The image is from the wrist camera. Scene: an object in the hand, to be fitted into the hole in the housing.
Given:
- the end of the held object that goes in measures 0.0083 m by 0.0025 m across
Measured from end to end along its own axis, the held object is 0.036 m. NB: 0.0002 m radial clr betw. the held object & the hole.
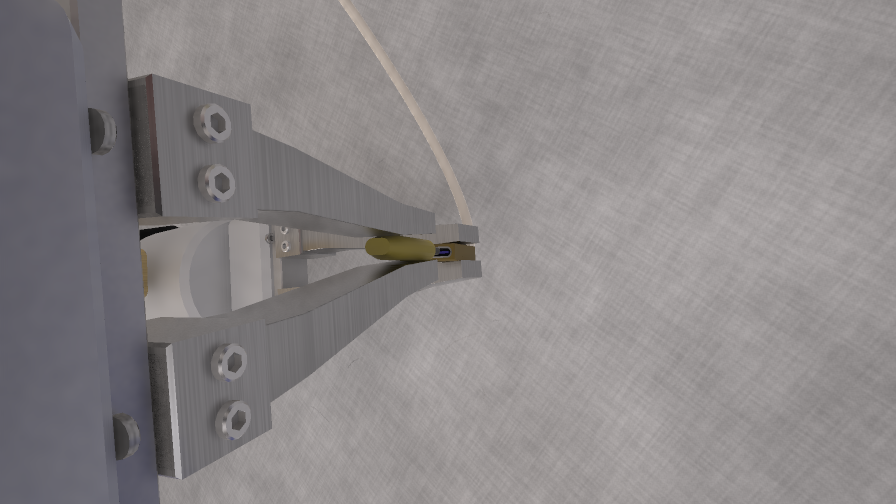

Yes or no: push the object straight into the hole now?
Yes. It's lined up and straight, so guide it straight in.
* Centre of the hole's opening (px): (438, 252)
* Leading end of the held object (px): (428, 251)
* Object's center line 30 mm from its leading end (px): (387, 247)
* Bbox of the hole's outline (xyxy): [427, 247, 450, 256]
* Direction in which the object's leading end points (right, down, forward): [0.35, 0.04, 0.94]
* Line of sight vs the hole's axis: 21.7°
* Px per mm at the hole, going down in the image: 2.8
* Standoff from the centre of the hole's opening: 9.4 mm
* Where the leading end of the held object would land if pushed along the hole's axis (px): (439, 252)
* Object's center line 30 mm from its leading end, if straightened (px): (386, 247)
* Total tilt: 0.2°
